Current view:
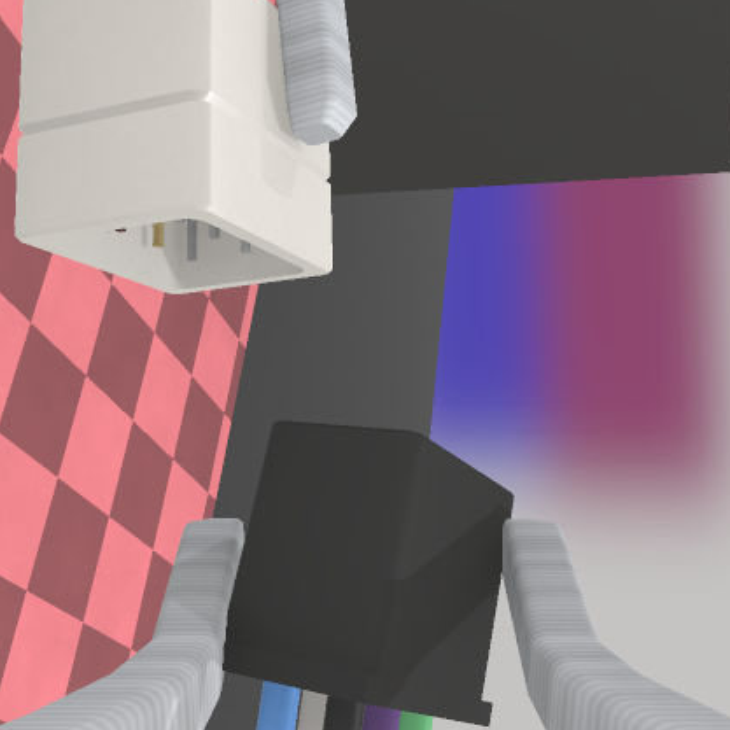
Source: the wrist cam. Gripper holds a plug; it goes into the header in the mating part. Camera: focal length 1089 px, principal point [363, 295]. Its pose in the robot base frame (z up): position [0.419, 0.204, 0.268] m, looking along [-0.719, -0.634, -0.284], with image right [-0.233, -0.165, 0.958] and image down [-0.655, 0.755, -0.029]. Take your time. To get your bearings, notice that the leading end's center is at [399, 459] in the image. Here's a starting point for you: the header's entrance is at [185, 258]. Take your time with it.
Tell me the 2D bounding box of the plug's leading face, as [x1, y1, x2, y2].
[266, 418, 519, 495]
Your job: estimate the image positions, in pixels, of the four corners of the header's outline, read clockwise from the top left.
[42, 241], [195, 216], [310, 272], [178, 290]
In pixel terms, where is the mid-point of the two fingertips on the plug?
[372, 539]
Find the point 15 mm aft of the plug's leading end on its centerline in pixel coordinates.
[364, 634]
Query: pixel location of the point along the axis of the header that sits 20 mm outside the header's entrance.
[185, 478]
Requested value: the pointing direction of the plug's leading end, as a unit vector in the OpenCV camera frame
[0.20, -0.92, 0.33]
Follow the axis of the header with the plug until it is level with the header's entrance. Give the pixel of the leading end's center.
[390, 250]
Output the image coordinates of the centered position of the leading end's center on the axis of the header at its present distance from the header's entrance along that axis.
[185, 466]
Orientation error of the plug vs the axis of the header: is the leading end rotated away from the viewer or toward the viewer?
Away
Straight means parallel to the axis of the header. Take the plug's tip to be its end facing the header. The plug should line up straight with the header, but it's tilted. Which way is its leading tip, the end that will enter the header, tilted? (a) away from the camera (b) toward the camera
a
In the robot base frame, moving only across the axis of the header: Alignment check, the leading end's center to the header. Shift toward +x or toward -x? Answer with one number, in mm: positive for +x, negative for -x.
3.7
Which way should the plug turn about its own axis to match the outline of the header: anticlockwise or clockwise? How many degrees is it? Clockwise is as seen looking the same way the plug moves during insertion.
7 degrees clockwise
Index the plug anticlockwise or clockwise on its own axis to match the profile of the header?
Clockwise
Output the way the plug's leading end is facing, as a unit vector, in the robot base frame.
[0.32, -0.94, 0.13]
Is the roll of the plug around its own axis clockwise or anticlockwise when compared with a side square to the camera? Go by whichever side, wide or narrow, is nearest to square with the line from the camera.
Anticlockwise
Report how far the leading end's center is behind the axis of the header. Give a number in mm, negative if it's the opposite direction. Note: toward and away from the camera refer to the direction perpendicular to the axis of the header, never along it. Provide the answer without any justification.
-1.6
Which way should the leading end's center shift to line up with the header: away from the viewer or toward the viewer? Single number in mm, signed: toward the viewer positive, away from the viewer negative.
-1.6
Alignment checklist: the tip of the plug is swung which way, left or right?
right
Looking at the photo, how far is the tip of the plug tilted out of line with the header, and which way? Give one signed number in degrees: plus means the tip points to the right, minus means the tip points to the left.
14°
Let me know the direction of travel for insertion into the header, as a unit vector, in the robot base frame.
[0.49, -0.87, -0.07]
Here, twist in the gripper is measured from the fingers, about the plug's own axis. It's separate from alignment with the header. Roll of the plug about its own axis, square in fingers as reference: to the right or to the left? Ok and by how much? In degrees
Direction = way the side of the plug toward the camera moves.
30 degrees left
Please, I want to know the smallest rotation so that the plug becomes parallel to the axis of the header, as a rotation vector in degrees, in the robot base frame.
[10, 5, 10]
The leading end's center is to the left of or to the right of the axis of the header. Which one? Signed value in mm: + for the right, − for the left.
18.8
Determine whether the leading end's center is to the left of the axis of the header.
No
